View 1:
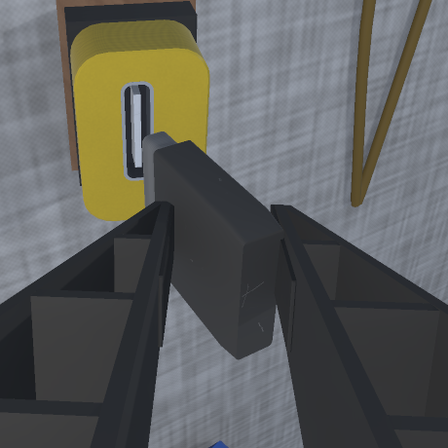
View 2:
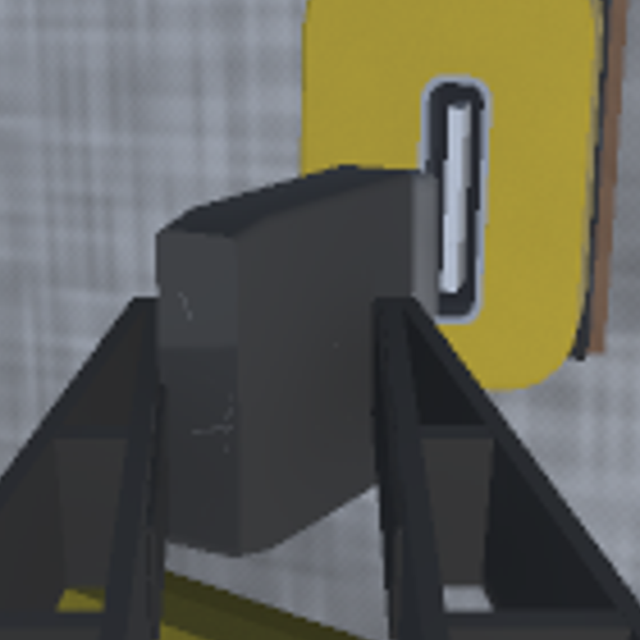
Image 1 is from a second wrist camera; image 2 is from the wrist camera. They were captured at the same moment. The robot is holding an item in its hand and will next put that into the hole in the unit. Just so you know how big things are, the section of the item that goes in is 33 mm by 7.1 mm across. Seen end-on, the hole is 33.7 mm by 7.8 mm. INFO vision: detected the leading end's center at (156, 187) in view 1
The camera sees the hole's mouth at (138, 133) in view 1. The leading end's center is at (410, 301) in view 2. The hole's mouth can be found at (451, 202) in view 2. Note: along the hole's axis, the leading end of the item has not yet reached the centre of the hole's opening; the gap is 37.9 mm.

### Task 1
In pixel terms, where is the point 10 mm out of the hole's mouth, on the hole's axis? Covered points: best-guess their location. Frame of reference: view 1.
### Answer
(142, 150)
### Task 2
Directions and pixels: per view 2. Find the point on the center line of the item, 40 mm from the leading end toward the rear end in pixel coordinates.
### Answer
(233, 380)
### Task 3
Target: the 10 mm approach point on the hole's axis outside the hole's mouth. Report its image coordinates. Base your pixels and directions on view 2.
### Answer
(442, 213)
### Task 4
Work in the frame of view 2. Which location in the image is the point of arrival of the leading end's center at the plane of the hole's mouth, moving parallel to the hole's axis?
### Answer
(451, 245)
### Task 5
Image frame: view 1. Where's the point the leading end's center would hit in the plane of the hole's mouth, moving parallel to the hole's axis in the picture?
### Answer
(137, 116)
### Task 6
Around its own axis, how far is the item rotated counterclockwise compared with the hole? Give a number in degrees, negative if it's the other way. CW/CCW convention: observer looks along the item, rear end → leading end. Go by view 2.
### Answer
1
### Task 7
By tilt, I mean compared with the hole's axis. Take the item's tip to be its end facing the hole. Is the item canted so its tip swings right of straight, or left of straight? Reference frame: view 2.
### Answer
Right
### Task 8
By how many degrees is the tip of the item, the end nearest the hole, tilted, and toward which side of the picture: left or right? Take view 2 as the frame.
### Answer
19° to the right
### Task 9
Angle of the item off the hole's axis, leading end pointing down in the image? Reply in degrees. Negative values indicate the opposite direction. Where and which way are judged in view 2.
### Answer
-1
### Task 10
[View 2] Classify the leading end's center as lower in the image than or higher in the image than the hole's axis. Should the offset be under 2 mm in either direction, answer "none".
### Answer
Lower
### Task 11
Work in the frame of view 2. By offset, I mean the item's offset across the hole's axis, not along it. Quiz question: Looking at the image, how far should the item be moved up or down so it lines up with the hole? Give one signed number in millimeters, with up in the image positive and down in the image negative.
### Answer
+6.3 mm
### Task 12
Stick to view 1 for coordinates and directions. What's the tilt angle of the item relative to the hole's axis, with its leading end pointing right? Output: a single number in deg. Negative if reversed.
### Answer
-19
